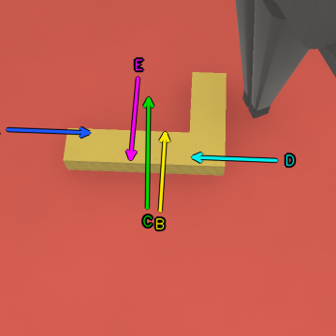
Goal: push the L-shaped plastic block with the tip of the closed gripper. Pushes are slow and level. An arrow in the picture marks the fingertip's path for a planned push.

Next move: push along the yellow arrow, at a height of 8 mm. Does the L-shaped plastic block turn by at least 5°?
No.
